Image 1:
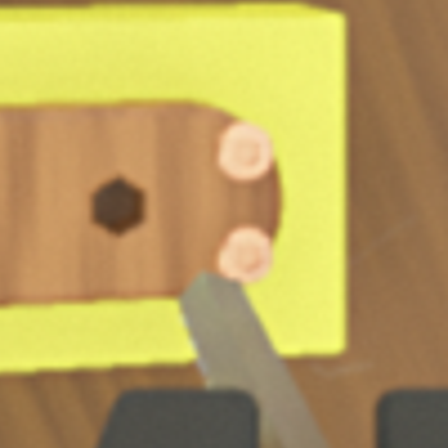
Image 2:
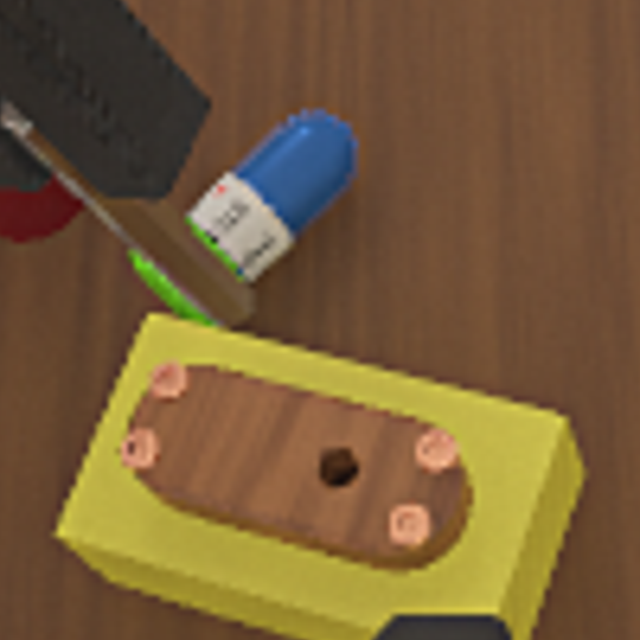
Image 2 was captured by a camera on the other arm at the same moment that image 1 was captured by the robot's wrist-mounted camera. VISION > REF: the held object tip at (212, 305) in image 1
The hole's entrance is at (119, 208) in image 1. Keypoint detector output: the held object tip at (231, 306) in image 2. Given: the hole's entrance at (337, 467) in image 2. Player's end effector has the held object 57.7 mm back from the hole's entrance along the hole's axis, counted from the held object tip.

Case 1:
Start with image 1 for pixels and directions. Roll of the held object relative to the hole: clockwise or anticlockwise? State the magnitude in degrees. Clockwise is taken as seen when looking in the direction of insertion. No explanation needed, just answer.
anticlockwise, 17°

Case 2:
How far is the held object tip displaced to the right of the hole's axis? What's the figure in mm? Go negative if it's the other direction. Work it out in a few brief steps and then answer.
Tip at (212, 305), hole at (119, 208)
Gap along the axis ≈ 57.7 mm
Pushed straight in, it lands at (119, 208)
Its miss has a component of 0.2 px to the right
Scale that way ≈ 8.22 px/mm
Offset = 0.2 / 8.22 = 0.0 mm
Answer: 0.0

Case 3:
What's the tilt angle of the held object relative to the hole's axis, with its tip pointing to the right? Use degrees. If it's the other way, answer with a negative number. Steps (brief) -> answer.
Tip at (212, 305)
30 mm back along its center line: (266, 421)
If it were straight, that would be at (287, 382)
The difference has a component of 20.3 px to the left
At about 12.42 px/mm, that's 20.3 / 12.42 = 1.6 mm
Its tail end leans asin(1.6 / 30) = 3° that way, so its tip points to the right
Answer: +3
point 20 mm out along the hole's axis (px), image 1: (146, 236)
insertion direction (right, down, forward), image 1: [-0.25, -0.18, 0.95]
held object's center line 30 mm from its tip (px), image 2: (137, 212)
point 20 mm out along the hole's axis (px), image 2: (305, 418)
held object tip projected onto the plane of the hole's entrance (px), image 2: (337, 467)
